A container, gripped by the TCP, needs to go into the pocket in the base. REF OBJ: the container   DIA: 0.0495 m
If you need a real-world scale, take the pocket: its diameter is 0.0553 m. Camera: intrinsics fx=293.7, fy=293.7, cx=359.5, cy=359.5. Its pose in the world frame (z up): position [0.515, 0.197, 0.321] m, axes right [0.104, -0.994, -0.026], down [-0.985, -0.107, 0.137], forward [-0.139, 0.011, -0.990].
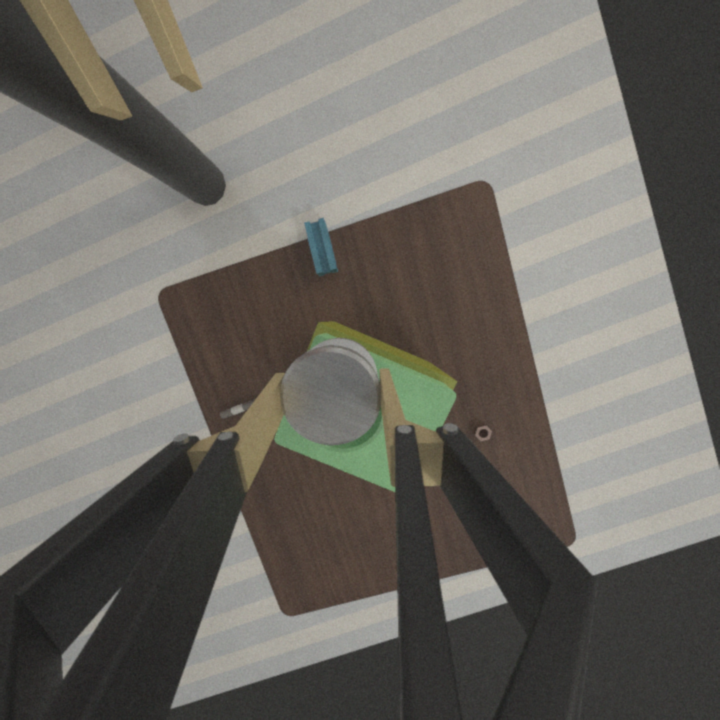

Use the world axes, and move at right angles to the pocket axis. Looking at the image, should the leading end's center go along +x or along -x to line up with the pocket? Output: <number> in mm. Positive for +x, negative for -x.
-25.5
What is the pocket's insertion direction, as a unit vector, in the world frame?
[0.00, 0.00, -1.00]
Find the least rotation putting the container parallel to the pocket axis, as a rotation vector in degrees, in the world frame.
[-1, 1, 0]
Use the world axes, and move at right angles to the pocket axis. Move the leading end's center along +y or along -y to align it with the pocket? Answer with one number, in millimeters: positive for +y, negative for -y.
-4.1
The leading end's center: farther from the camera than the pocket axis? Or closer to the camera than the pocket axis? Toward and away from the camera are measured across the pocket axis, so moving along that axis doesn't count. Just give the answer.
Closer
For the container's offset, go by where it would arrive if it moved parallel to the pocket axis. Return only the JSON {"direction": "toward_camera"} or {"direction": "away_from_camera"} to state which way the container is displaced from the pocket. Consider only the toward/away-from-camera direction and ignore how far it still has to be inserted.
{"direction": "toward_camera"}
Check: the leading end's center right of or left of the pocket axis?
Left
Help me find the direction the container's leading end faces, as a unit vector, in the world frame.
[0.02, 0.01, -1.00]
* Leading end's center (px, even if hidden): (339, 374)
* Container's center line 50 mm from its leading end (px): (331, 395)
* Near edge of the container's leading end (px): (351, 342)
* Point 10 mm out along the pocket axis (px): (341, 416)
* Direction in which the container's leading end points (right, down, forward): [0.01, -0.16, 0.99]
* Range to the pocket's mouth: 20.4 cm
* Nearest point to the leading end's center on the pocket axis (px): (342, 412)
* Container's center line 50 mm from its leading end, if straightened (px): (330, 393)
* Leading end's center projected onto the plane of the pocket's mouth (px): (339, 374)
